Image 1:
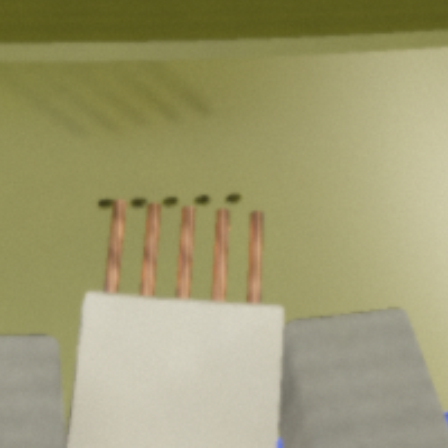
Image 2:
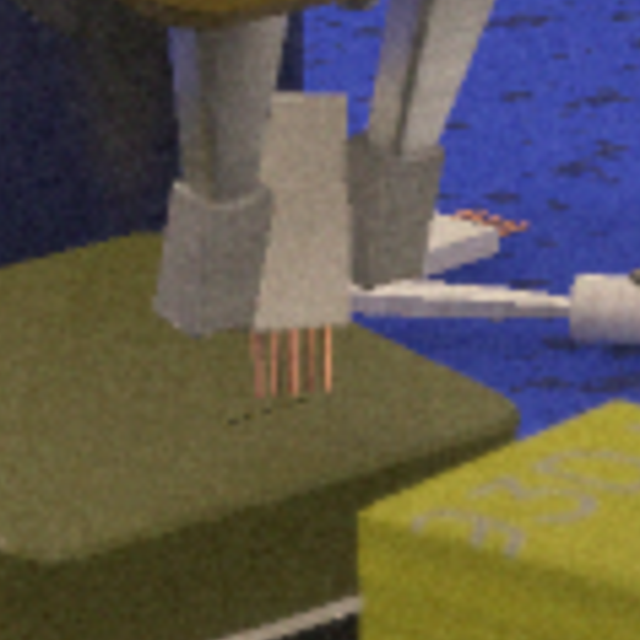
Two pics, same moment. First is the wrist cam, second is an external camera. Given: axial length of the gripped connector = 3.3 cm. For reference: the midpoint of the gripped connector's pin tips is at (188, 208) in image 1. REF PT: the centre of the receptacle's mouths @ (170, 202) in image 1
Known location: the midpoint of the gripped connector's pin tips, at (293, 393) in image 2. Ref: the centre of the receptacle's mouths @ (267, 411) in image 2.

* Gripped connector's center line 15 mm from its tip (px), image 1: (173, 408)
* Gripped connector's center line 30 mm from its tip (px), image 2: (290, 124)
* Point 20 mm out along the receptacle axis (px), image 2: (276, 246)
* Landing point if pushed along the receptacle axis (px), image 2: (291, 425)
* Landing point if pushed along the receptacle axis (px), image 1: (181, 167)
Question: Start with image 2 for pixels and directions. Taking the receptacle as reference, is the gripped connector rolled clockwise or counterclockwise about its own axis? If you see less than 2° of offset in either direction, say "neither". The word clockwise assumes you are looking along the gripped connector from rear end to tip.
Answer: neither
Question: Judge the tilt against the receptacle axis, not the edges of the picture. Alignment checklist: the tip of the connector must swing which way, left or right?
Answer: left
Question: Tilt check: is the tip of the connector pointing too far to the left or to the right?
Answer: right
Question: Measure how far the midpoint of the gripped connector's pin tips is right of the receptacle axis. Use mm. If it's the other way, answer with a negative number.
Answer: +2.8
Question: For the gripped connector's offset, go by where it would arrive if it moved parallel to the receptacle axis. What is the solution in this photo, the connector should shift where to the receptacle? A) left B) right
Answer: A
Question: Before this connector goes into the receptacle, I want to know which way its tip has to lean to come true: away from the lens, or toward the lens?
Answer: Away from the lens
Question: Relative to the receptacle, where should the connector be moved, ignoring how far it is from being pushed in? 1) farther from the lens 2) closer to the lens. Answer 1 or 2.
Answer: 1
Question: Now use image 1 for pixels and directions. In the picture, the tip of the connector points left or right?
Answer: right
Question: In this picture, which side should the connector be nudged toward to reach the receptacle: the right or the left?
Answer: It should be nudged toward the left.
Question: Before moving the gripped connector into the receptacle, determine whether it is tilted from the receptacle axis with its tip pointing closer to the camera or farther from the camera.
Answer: Closer
